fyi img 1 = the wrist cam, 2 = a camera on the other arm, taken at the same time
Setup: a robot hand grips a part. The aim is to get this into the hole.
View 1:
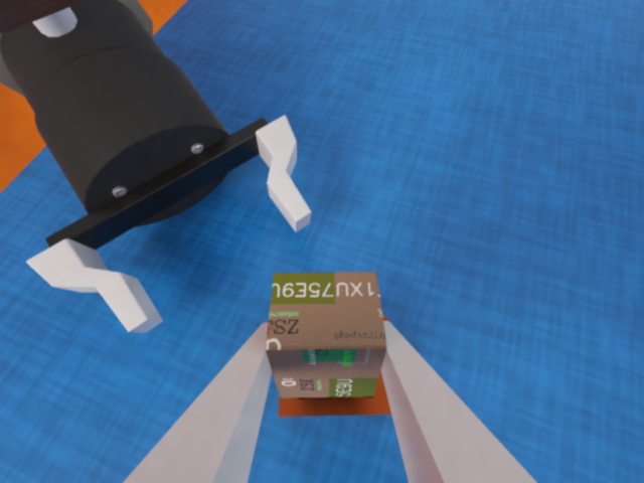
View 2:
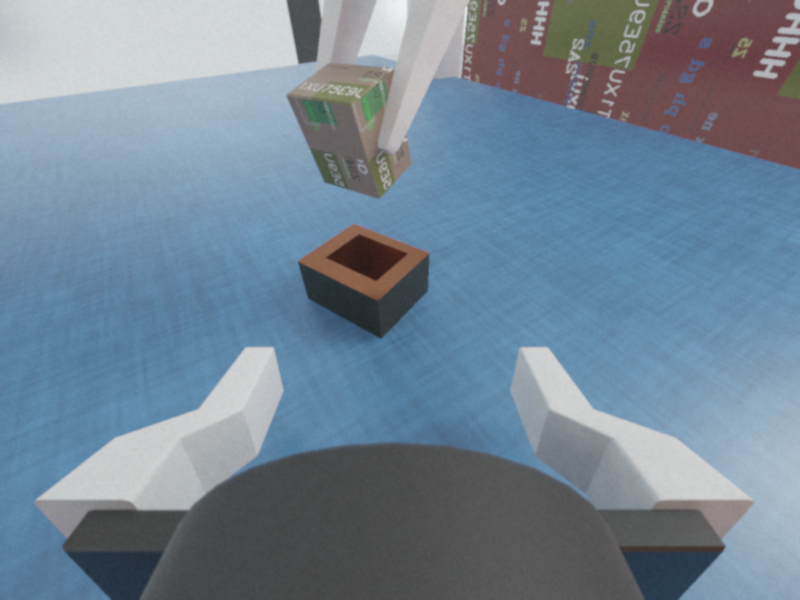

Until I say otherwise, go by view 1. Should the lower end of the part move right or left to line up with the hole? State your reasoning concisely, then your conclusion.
Lower end at [326, 362], hole at [334, 366]
Gap along the axis ≈ 32.6 mm
Pushed straight in, it lands at [329, 374]
Its miss has a component of 5.8 px left
Scale that way ≈ 2.79 px/mm
Offset = 5.8 / 2.79 = 2.1 mm
So: Right

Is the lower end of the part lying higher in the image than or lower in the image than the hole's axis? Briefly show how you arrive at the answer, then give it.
Lower end at [326, 362], hole at [334, 366]
Gap along the axis ≈ 32.6 mm
Pushed straight in, it lands at [329, 374]
Its miss has a component of 7.7 px down in the image
Scale that way ≈ 2.99 px/mm
Offset = 7.7 / 2.99 = 2.6 mm
So: Lower

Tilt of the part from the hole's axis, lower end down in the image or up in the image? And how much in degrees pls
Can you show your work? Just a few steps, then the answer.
Lower end at [326, 362]
20 mm back along its center line: [326, 327]
If it were straight, that would be at [323, 349]
The difference has a component of 23.2 px up in the image
At about 4.51 px/mm, that's 23.2 / 4.51 = 5.1 mm
Its top leans asin(5.1 / 20) = 15° that way, so its lower end points down in the image
So: 15° down

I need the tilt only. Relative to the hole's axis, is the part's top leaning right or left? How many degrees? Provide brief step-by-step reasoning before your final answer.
Lower end at [326, 362]
20 mm back along its center line: [326, 327]
If it were straight, that would be at [323, 349]
The difference has a component of 2.1 px right
At about 4.39 px/mm, that's 2.1 / 4.39 = 0.5 mm
Its top leans asin(0.5 / 20) = 1° that way, so its lower end points left
So: 1° right

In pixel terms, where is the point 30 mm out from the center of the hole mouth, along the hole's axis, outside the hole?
[333, 353]

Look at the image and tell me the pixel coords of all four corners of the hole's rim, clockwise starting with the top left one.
[299, 338], [368, 336], [373, 397], [298, 399]

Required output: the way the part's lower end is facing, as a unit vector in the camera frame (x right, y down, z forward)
[0.00, 0.68, 0.73]

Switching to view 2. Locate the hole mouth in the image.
[366, 255]

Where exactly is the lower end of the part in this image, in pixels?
[367, 174]

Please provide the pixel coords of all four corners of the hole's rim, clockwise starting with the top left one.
[325, 257], [358, 233], [408, 253], [376, 281]

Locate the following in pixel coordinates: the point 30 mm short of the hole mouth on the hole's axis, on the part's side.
[358, 183]

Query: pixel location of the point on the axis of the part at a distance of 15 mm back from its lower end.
[354, 131]

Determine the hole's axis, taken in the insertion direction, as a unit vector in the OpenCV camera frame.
[0.02, 0.73, 0.69]

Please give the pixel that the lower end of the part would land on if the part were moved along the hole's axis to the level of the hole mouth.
[375, 254]

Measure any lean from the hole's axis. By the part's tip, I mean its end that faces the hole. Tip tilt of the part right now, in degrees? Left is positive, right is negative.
-11°

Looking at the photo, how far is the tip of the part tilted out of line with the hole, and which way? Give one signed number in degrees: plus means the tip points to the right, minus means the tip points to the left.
11°
